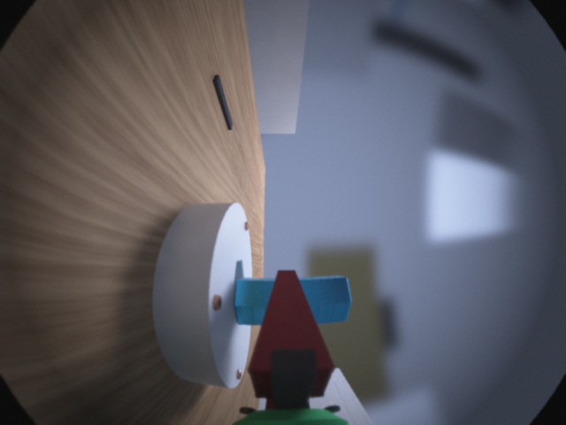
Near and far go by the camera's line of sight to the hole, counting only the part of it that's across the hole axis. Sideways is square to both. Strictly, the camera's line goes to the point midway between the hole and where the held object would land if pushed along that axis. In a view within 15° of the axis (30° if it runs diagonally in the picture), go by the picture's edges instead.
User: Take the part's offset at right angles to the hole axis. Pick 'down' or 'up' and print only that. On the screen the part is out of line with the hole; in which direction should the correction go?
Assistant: up
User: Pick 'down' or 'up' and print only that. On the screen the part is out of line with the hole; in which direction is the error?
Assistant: down
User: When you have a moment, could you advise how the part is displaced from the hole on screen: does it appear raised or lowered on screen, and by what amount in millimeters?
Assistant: Lowered, 10.4 mm
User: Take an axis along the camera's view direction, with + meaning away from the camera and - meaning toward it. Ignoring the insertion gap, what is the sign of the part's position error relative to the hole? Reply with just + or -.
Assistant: -
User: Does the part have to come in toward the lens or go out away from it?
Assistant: out
